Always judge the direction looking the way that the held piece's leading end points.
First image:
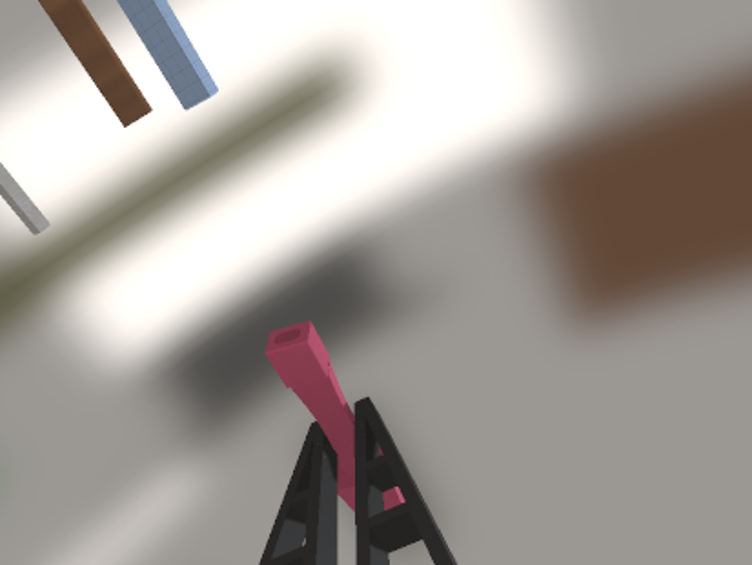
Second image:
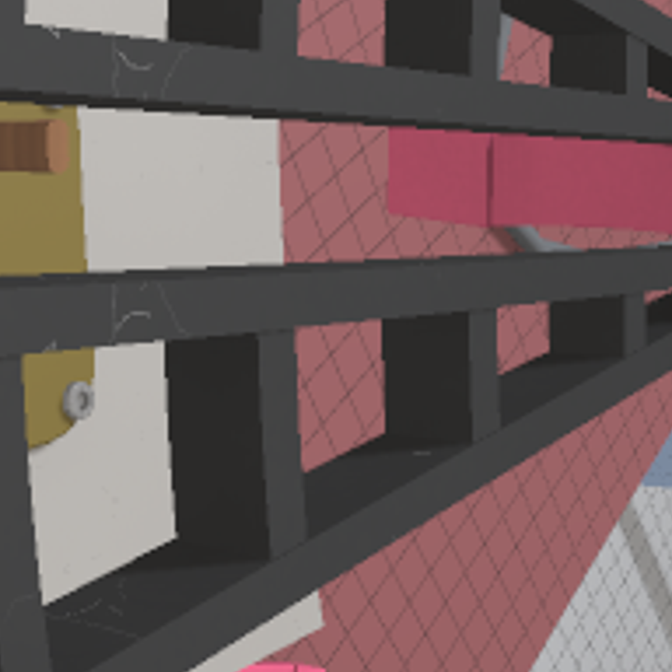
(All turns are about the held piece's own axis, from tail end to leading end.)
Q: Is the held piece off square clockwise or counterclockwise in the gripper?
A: Counterclockwise
